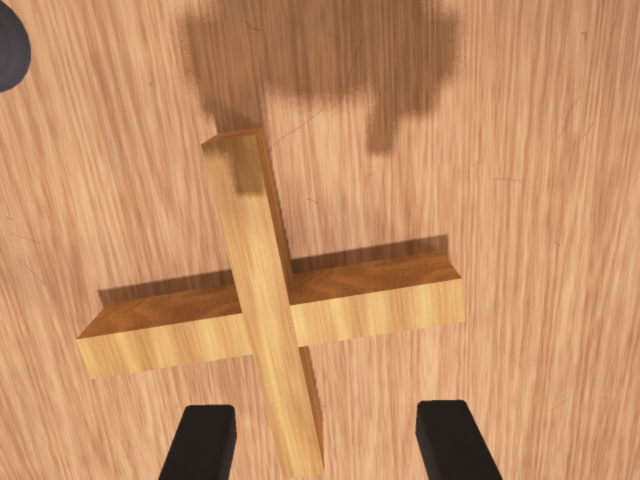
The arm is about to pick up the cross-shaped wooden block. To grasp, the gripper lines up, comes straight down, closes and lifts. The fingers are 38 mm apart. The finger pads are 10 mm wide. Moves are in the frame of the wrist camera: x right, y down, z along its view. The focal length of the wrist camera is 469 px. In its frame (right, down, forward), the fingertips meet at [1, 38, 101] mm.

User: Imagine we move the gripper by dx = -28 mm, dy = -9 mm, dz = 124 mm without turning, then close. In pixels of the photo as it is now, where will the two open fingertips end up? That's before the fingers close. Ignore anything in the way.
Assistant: [223, 300] and [303, 299]

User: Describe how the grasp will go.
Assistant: A finger hits the cross-shaped wooden block on the way in.
